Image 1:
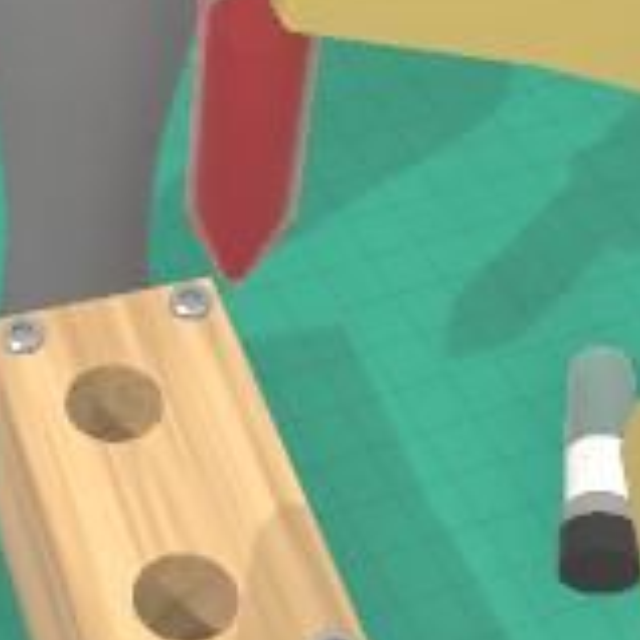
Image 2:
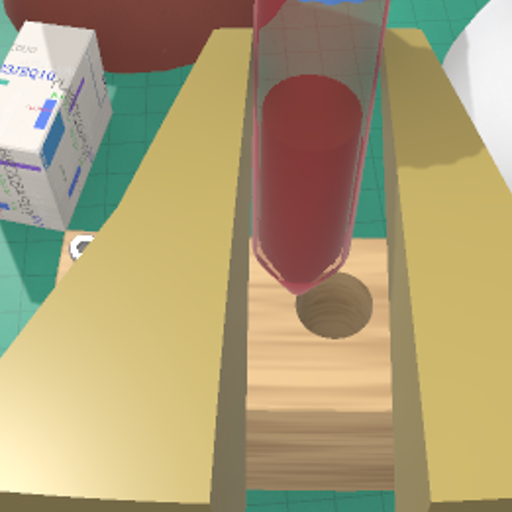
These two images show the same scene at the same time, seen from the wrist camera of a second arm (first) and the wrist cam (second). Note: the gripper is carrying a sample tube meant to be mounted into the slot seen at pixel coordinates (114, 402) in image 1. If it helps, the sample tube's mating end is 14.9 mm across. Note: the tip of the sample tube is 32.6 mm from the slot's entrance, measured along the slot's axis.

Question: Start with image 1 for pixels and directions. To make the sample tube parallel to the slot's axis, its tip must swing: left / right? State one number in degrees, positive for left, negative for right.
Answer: 1
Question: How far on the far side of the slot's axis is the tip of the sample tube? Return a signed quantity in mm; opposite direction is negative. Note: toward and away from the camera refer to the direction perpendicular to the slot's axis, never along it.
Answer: -1
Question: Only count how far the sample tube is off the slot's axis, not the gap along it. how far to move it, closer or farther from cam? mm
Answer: farther, 1 mm
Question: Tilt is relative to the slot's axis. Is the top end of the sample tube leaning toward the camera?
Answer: No
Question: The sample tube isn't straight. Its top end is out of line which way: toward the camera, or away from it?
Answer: away
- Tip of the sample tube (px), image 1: [233, 275]
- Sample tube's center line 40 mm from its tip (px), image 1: [257, 43]
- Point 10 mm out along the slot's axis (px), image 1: [116, 361]
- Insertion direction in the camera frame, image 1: [0.01, 0.58, 0.82]
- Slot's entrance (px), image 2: [334, 304]
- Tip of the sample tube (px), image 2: [297, 285]
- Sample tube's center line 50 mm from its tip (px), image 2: [315, 76]
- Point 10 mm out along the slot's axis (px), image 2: [336, 279]
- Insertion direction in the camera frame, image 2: [-0.04, 0.67, 0.74]
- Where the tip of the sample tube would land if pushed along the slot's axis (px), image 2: [297, 368]
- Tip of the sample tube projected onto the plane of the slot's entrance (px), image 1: [215, 419]
